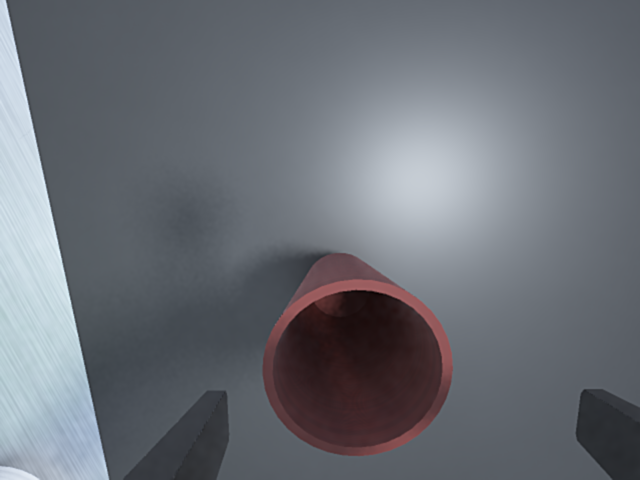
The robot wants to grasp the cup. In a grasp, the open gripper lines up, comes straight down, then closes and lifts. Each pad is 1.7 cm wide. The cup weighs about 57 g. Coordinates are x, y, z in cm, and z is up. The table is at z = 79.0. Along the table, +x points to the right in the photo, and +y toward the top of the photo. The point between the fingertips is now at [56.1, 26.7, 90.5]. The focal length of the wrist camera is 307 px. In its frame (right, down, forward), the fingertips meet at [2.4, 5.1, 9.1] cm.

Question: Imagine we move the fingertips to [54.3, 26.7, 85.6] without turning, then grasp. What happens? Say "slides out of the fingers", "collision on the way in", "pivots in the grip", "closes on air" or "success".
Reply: success
